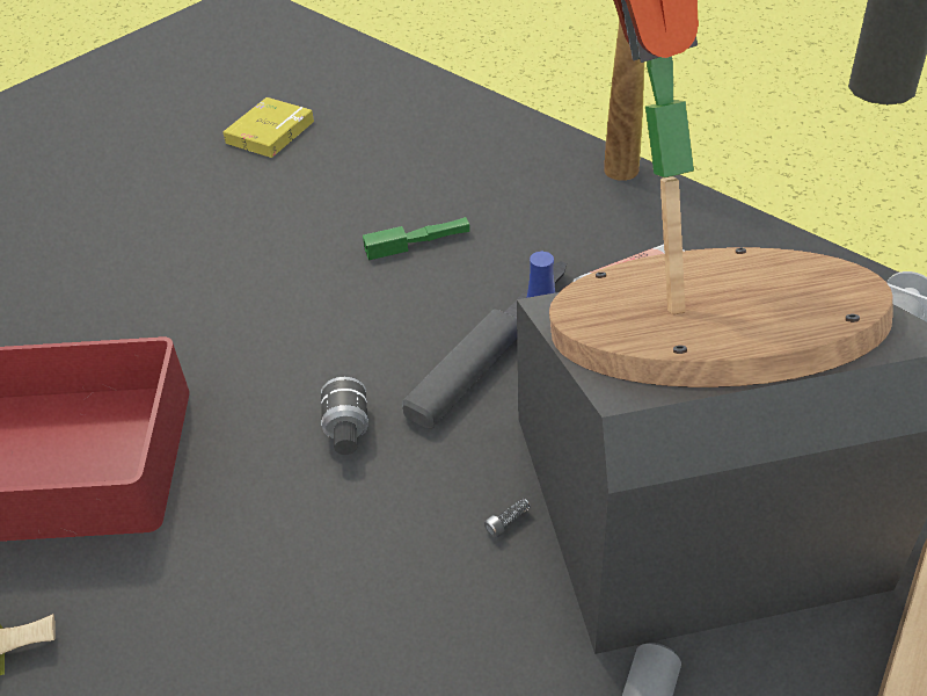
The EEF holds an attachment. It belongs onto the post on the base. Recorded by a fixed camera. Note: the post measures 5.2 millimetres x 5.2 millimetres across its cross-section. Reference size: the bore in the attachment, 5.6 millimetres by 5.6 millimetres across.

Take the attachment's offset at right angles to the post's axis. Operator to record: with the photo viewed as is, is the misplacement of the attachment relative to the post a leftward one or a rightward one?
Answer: Rightward
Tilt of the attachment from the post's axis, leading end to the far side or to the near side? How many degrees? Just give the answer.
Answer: 2 degrees to the near side
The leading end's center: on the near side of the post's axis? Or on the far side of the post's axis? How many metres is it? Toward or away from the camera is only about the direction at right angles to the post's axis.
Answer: 0.006 m to the near side
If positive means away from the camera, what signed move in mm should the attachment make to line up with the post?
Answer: +6 mm
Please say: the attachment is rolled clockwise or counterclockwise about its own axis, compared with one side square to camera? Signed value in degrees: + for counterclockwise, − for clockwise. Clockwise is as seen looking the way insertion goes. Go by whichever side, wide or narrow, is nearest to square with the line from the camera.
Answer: 19
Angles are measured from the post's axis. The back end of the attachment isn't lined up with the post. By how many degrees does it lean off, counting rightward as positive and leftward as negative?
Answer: -4°
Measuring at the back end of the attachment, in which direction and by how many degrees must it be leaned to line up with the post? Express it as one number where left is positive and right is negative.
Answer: -4°
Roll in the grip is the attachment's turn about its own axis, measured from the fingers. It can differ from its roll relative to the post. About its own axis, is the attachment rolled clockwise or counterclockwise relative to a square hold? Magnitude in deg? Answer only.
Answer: 0 degrees
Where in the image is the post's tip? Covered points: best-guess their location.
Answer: (669, 178)
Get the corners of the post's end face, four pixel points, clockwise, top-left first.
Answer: (662, 178), (672, 176), (676, 178), (666, 180)
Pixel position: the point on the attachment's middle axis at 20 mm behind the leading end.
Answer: (666, 116)
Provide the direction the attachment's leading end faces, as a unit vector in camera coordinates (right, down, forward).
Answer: [0.19, 0.93, 0.31]
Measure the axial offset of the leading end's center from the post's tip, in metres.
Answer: 0.003
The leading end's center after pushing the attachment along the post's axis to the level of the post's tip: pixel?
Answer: (674, 181)
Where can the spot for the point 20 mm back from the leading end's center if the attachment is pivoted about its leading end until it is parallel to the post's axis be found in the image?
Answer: (671, 116)
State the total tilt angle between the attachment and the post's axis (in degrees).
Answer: 5
